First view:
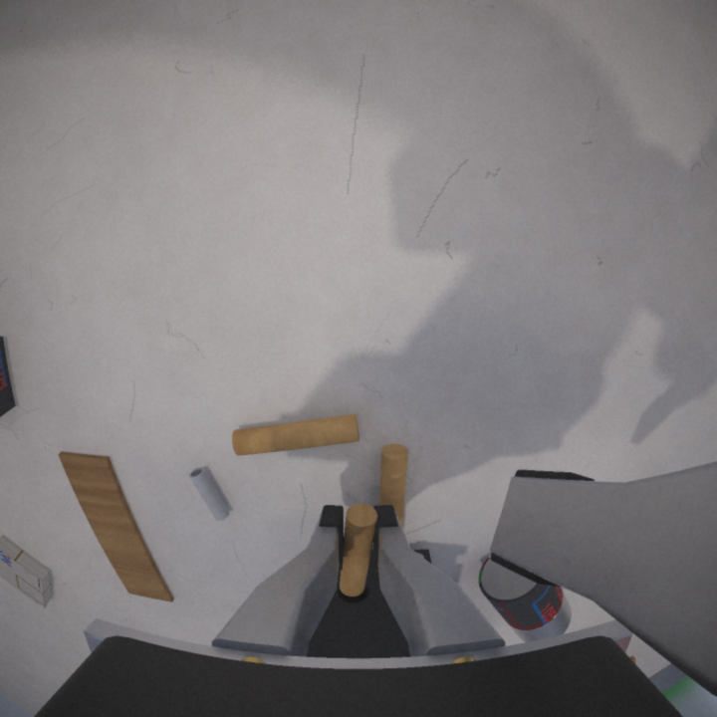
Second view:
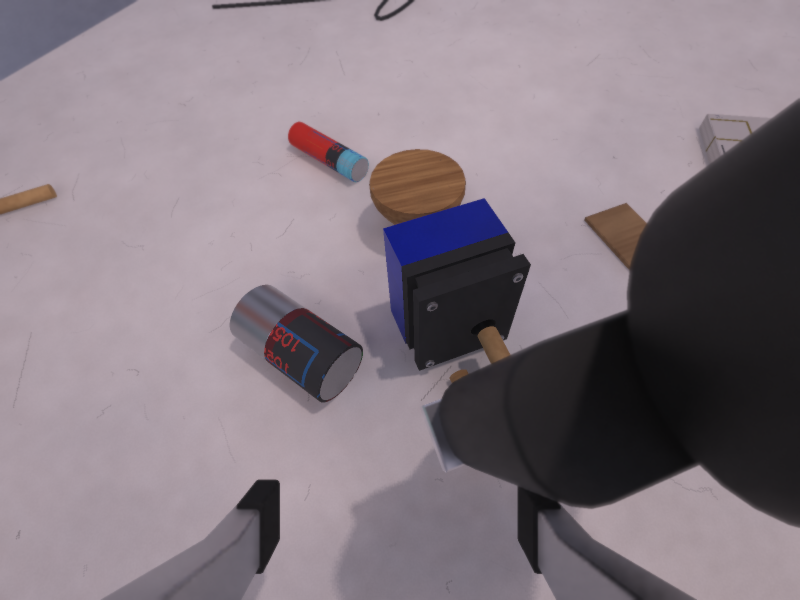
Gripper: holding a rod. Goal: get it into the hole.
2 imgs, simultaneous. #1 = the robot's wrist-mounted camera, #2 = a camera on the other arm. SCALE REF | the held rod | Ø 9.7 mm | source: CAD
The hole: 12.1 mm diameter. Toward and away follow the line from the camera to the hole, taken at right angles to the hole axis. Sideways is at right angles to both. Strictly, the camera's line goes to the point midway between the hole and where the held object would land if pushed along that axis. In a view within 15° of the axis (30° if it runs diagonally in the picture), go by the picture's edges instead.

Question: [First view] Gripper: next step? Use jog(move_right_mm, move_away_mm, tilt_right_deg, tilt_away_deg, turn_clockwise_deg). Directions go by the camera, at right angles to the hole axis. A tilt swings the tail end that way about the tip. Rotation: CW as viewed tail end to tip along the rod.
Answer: jog(0.5, 0.6, -4, 6, 0)

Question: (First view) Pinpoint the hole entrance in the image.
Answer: (353, 590)

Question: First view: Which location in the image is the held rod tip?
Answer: (352, 586)

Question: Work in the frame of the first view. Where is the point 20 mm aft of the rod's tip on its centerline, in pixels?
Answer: (355, 558)

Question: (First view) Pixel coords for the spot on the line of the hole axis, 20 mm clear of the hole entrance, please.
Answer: (352, 559)

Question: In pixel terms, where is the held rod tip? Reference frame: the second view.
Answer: (487, 333)

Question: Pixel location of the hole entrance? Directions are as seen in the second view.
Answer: (482, 328)

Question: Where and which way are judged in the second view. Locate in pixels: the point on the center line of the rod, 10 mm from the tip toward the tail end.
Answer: (495, 349)

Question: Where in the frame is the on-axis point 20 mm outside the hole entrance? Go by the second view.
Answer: (502, 362)

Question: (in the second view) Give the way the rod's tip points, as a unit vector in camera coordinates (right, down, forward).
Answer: [-0.27, -0.73, 0.63]

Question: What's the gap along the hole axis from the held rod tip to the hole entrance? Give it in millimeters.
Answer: 3.6 mm

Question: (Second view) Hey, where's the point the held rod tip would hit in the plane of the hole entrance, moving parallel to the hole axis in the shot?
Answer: (483, 327)

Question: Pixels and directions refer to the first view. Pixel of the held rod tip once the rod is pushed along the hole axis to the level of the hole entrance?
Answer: (352, 591)
